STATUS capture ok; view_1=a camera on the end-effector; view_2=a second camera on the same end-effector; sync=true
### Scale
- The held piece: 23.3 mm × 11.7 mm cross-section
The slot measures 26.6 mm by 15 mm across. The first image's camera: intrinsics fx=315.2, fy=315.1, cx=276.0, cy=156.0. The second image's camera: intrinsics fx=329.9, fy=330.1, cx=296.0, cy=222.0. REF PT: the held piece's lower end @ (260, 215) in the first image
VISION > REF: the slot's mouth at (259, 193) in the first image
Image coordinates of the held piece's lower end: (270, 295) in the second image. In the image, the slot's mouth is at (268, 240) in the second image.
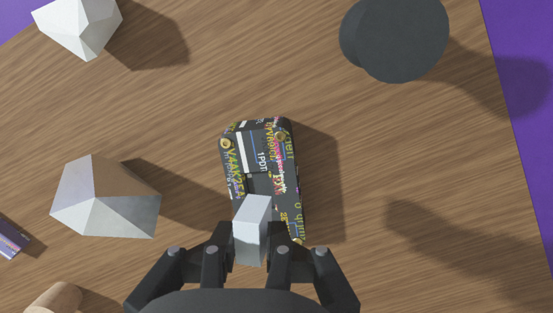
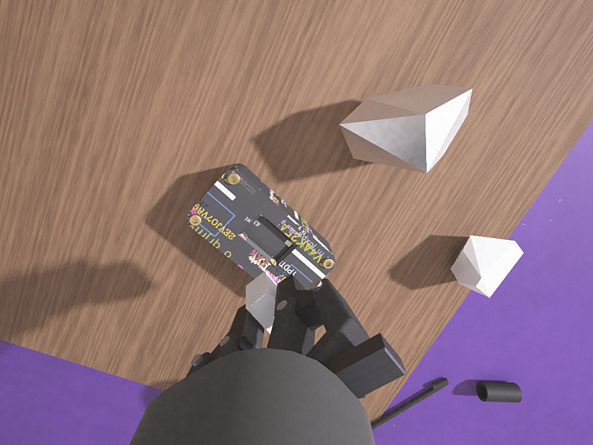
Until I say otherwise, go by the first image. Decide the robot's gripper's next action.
Tilt the held piece's tail end 7.1 degrees right and 2.6 degrees closer to the camera, pivoting on its leading end. Turn it 9.0 degrees counterclockwise, as seen from its tail end. Move the held piece 0.32 cm left and 1.19 cm farther from the camera. Then guide it straight in.
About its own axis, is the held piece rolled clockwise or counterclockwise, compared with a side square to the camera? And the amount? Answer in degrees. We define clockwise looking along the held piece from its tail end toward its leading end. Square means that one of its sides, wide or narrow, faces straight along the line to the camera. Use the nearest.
Counterclockwise, 21.6 degrees
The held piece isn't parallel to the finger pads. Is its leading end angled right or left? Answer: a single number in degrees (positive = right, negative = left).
+12.1
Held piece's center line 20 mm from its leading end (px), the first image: (248, 240)
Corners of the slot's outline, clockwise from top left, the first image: (244, 175), (267, 173), (274, 210), (252, 212)
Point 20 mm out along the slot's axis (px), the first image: (255, 210)
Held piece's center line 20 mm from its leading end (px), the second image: (274, 316)
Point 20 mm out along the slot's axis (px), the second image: (267, 254)
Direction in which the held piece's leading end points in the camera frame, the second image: [-0.15, -0.23, 0.96]
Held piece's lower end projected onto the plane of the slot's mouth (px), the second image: (272, 259)
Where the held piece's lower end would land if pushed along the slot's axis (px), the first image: (268, 178)
